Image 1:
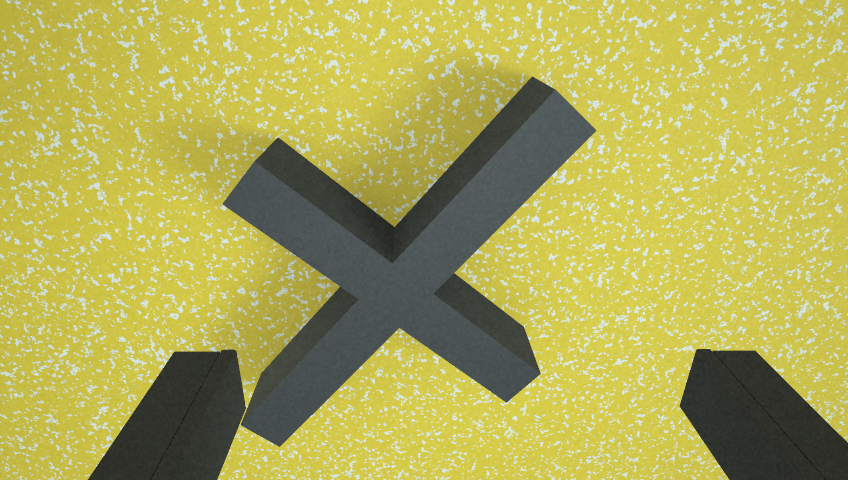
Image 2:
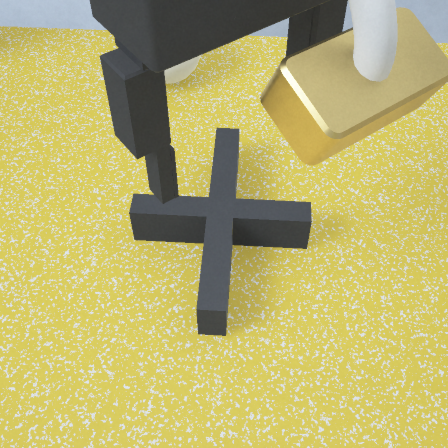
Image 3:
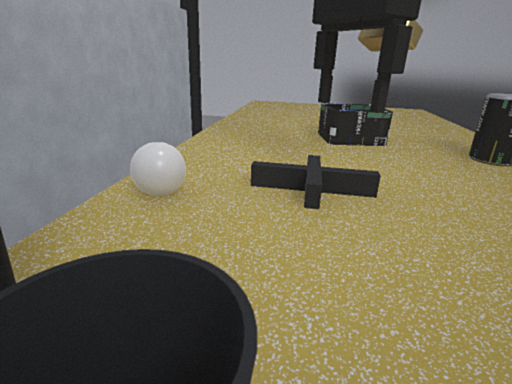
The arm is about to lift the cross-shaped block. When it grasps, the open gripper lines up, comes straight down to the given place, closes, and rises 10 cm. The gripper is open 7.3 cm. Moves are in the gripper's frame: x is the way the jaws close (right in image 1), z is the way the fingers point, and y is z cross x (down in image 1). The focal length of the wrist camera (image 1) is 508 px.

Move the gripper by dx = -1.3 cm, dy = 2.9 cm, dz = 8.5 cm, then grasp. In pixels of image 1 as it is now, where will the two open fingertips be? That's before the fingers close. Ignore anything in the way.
(288, 277) and (504, 278)

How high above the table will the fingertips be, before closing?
1.7 cm

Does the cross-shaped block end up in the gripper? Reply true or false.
true

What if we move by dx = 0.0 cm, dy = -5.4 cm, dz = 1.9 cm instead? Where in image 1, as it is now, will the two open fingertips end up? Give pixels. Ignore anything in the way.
(232, 7) and (706, 17)

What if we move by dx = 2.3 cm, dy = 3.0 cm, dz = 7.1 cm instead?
(394, 302) and (623, 303)

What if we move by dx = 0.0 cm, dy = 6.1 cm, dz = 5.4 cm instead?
(320, 419) and (554, 417)
